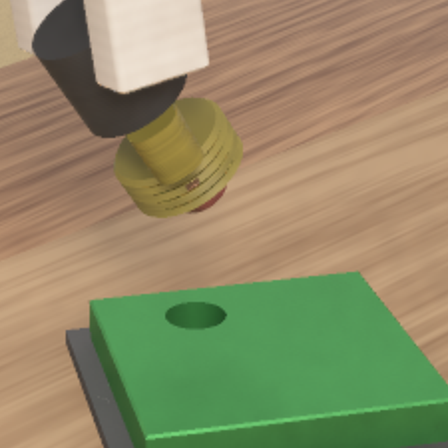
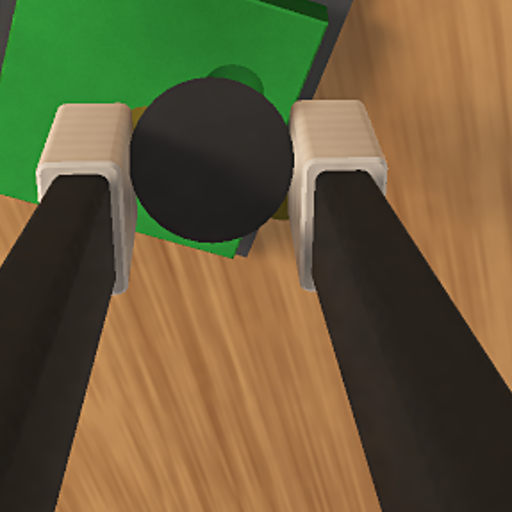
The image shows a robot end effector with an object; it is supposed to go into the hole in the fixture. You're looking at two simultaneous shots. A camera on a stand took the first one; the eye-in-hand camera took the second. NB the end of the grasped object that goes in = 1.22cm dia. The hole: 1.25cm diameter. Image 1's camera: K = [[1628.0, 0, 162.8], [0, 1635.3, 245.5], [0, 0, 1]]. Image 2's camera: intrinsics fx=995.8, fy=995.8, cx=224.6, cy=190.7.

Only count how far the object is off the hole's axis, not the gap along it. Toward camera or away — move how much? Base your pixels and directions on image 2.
1 mm toward the camera.
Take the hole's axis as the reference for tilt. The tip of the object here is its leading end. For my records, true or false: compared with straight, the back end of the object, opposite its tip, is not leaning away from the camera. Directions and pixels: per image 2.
True
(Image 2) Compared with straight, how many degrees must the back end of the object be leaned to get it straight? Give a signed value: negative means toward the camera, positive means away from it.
+32.4°
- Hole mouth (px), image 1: [195, 315]
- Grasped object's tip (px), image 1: [203, 193]
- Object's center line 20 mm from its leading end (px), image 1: [153, 120]
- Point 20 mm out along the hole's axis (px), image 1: [195, 224]
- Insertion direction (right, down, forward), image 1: [0.01, 0.91, 0.40]
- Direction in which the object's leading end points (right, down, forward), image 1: [0.49, 0.67, 0.56]
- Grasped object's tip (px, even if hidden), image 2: [216, 166]
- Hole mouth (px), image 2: [232, 93]
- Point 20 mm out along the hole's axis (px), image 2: [229, 143]
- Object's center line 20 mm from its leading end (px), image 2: [214, 164]
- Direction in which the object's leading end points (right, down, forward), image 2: [0.01, -0.01, 1.00]
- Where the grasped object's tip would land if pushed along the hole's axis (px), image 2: [222, 95]
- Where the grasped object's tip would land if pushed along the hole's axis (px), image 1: [203, 318]
